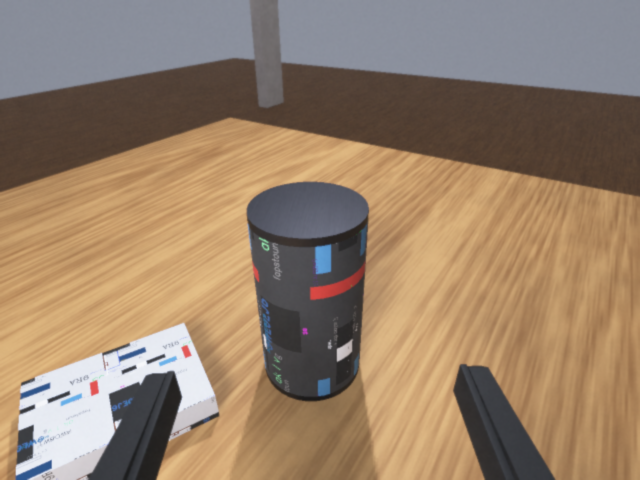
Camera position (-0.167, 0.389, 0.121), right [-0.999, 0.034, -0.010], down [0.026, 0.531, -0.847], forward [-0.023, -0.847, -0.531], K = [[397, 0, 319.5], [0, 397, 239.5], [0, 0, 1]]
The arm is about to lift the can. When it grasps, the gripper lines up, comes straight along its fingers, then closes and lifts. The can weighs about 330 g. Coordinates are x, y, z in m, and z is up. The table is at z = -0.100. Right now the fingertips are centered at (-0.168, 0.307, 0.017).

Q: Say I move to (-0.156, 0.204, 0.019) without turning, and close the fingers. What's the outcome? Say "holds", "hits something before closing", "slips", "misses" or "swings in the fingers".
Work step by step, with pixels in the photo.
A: Open fingertips: (207, 218) and (371, 215)
Their height above the table: 0.119 m
Way in: clear.
The fingers overlap it by 0.026 m from their tips.
Width at the pads: 0.063 m
Once gripped, the pads press on it about 15° from head-on.
Weight: about 330 g
Center of mass: (310, 293)
The pads can hold that.
Answer: holds
